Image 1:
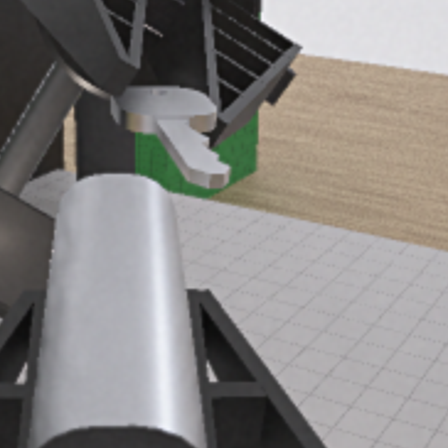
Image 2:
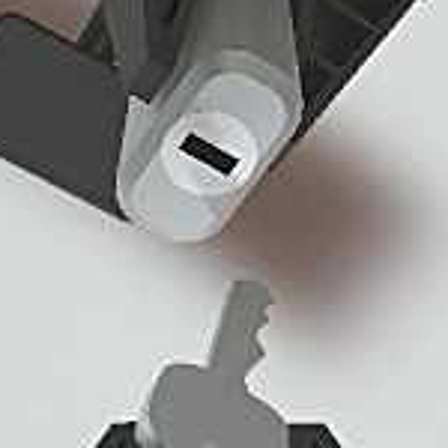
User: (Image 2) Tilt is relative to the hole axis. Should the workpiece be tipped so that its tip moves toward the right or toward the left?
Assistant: Its tip should move toward the left.

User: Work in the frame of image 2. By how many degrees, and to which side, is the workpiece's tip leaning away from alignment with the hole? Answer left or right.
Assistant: 8 degrees, right

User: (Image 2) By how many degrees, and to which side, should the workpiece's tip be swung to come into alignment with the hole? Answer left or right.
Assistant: 8 degrees, left

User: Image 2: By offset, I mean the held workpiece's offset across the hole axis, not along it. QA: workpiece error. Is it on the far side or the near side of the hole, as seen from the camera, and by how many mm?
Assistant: Far side, 19 mm

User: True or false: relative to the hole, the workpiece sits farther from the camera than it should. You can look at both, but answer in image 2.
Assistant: True

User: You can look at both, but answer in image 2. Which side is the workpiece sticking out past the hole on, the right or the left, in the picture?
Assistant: right

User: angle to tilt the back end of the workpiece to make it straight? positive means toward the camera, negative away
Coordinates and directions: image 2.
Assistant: -6°

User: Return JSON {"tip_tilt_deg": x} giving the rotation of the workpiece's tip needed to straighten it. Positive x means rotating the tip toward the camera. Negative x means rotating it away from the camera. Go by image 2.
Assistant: {"tip_tilt_deg": 6}

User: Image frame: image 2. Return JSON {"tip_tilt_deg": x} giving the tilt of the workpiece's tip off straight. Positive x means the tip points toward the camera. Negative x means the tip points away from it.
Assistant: {"tip_tilt_deg": -6}

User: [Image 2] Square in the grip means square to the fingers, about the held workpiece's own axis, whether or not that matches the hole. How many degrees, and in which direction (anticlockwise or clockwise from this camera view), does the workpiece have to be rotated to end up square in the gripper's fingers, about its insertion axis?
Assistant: 29°, anticlockwise

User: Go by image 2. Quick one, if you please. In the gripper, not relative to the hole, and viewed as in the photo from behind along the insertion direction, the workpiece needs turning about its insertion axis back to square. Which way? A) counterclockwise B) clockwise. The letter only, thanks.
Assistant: A
